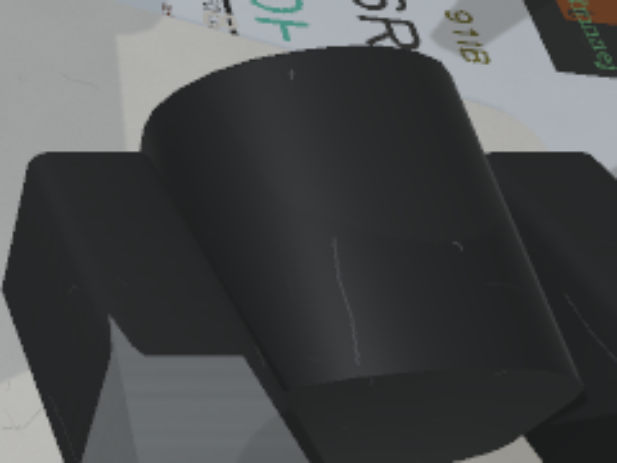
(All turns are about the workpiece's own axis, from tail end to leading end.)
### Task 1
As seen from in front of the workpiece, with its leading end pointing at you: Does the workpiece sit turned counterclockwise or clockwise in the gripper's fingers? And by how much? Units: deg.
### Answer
15° clockwise
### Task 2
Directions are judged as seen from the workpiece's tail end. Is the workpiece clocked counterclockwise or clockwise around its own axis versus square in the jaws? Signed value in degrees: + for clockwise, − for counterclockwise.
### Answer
-15
